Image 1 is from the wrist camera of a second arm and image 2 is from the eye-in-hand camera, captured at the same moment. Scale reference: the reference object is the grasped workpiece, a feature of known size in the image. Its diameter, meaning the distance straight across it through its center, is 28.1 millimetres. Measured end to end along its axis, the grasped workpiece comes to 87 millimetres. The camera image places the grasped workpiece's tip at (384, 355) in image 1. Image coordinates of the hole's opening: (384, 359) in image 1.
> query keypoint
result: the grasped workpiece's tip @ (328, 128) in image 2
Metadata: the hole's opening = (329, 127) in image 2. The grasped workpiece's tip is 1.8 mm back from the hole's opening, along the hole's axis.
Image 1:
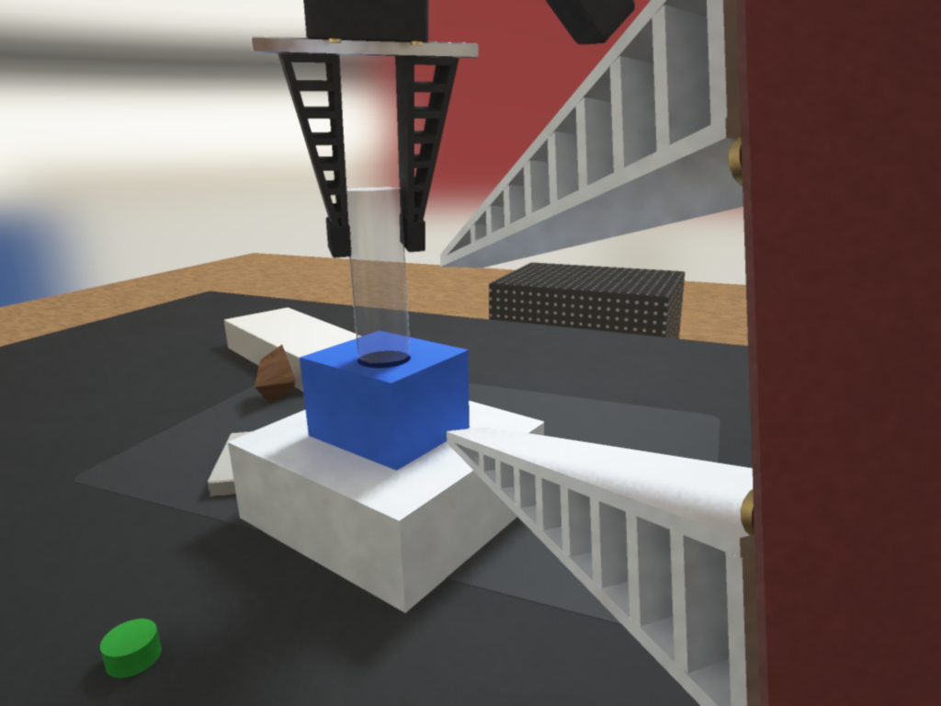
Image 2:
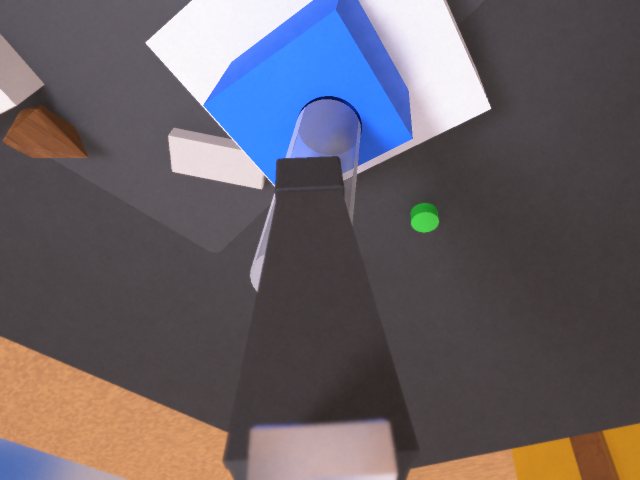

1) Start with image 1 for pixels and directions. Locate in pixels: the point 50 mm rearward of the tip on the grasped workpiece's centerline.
(377, 263)
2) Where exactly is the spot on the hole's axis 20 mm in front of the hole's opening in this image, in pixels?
(381, 323)
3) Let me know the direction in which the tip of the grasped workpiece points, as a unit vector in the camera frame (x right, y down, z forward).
[0.02, 0.95, 0.31]
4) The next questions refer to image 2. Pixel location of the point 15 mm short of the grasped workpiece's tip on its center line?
(324, 147)
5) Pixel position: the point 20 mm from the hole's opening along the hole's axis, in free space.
(324, 152)
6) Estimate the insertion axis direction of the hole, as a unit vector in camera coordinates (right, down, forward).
[0.11, -0.70, 0.71]
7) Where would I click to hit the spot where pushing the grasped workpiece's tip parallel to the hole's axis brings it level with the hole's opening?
(328, 126)
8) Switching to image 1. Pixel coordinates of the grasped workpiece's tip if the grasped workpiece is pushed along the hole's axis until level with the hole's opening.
(384, 358)
